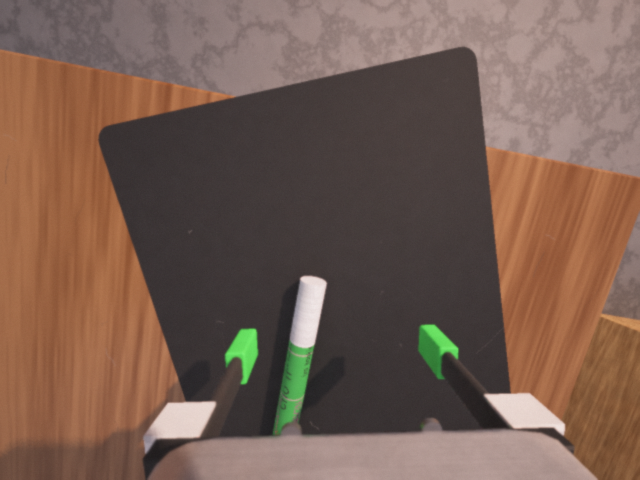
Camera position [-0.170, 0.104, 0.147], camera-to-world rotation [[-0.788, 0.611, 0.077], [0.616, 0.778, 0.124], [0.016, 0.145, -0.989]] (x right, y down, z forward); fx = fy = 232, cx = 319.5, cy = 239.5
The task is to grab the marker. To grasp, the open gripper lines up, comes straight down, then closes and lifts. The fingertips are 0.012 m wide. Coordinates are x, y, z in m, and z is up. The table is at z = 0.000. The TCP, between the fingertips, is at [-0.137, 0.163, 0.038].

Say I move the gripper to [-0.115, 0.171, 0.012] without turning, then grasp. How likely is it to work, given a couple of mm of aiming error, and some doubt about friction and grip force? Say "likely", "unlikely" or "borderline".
unlikely
